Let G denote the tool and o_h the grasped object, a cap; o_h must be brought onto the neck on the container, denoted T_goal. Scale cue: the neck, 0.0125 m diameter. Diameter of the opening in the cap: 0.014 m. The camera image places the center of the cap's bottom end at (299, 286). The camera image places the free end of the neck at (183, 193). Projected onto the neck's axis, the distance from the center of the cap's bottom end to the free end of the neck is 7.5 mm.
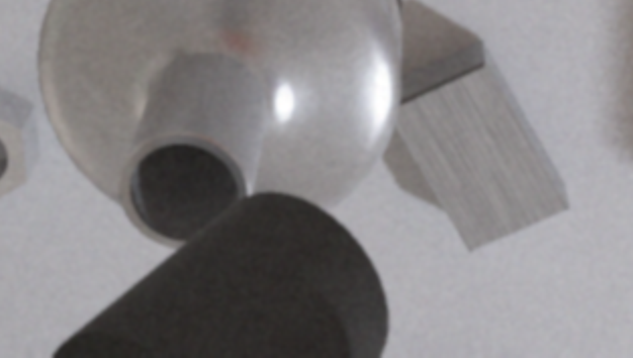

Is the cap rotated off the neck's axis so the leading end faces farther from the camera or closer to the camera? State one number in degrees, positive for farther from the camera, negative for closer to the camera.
-6
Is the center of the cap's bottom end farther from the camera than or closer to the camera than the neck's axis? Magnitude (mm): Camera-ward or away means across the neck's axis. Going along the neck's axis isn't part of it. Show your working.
Leading end at (299, 286), neck at (183, 193)
Gap along the axis ≈ 7.5 mm
Pushed straight on, it lands at (305, 237)
Its miss has a component of 17.9 px farther from the camera
Scale that way ≈ 9.54 px/mm
Offset = 17.9 / 9.54 = 1.9 mm
Final answer: farther, 1.9 mm
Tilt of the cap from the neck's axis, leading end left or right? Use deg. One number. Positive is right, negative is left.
27
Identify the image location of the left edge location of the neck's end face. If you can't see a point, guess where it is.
(118, 179)
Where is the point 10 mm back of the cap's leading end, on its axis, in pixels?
(234, 348)
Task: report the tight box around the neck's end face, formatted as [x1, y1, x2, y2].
[118, 132, 250, 252]
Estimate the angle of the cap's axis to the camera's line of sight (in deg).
46°
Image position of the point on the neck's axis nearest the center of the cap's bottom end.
(170, 239)
